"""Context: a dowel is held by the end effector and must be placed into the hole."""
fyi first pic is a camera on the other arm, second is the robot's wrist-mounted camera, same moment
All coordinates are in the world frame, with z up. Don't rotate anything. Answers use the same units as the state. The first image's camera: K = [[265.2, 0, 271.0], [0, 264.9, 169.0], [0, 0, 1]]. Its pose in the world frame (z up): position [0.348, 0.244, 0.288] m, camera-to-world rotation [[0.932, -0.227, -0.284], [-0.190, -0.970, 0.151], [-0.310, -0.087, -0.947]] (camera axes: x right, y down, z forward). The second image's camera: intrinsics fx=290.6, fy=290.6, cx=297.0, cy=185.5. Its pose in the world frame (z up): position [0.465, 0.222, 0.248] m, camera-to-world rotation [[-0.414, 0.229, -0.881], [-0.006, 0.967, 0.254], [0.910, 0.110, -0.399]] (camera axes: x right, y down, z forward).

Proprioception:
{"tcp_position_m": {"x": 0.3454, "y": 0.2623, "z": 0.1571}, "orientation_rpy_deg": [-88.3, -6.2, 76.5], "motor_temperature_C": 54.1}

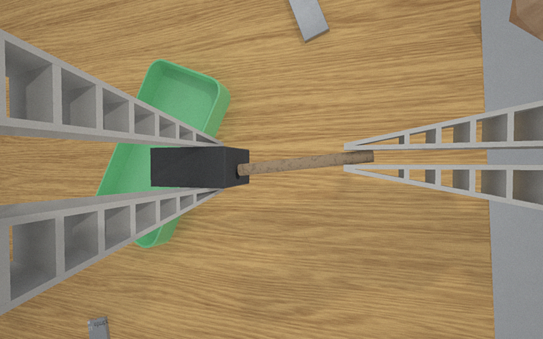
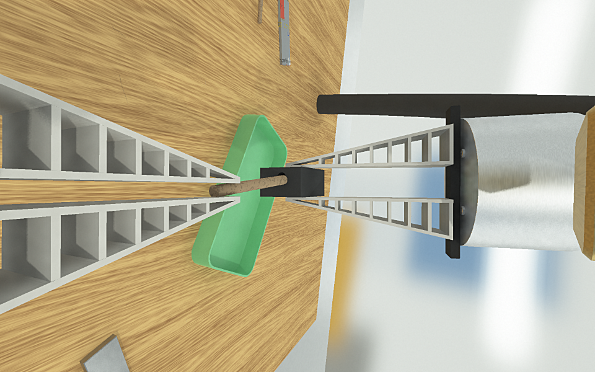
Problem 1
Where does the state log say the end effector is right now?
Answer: {"x": 0.3454, "y": 0.2623, "z": 0.1571}
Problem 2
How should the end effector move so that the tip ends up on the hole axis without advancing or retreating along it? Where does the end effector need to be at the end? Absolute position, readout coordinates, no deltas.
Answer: {"x": 0.3449, "y": 0.2606, "z": 0.1542}
